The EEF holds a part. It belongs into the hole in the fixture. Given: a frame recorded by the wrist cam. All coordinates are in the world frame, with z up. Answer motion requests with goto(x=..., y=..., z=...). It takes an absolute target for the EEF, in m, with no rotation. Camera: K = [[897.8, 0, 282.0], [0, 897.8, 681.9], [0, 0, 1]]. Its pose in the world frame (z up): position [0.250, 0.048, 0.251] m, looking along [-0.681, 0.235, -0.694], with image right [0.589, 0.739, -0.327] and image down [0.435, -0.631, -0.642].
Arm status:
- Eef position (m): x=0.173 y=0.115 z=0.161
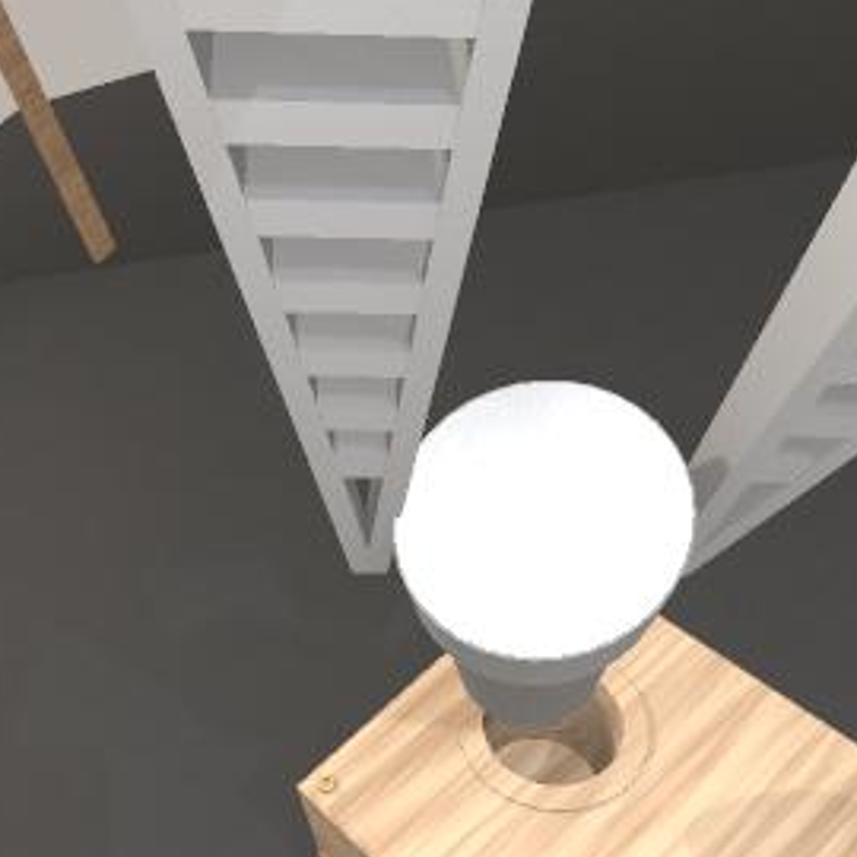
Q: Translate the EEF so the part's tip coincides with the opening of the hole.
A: goto(x=0.172, y=0.119, z=0.133)
